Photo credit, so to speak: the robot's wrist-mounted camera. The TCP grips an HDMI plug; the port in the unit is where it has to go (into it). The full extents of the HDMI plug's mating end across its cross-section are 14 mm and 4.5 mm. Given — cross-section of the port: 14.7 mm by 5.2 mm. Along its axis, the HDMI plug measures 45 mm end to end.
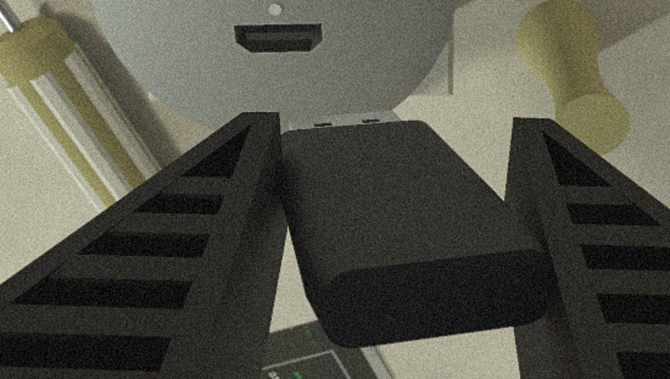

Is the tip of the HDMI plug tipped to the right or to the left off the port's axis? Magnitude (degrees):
Left, 10°
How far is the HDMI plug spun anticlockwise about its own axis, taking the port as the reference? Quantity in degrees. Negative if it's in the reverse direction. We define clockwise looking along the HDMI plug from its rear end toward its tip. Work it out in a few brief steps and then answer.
Across its tip, its midline runs from [289, 134] to [392, 125]
Matched to the port, that would run from [289, 136] to [392, 123]
So it's rolled about 2° clockwise
Final answer: -2
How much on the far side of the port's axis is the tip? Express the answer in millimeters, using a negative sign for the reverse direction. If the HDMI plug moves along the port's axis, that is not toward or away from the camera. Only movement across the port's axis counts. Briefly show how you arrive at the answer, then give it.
Tip at [341, 130], port at [278, 38]
Gap along the axis ≈ 28.7 mm
Pushed straight in, it lands at [354, 36]
Its miss has a component of 19.0 px nearer to the camera
Scale that way ≈ 5.37 px/mm
Offset = 19.0 / 5.37 = 3.5 mm
Final answer: -3.5
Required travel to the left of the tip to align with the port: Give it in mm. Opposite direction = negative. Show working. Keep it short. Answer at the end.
Tip at [341, 130], port at [278, 38]
Gap along the axis ≈ 28.7 mm
Pushed straight in, it lands at [354, 36]
Its miss has a component of 73.0 px to the right
Scale that way ≈ 6.02 px/mm
Offset = 73.0 / 6.02 = 12.1 mm
Final answer: 12.1
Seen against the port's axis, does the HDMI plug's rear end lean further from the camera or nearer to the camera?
Nearer
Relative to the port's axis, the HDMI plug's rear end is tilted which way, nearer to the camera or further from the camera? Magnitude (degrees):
Nearer, 19°
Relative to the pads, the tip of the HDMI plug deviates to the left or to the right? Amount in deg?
Left, 14°
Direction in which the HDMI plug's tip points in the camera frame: [-0.20, -0.23, 0.95]
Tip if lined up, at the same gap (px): [248, 132]
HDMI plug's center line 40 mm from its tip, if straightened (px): [309, 376]
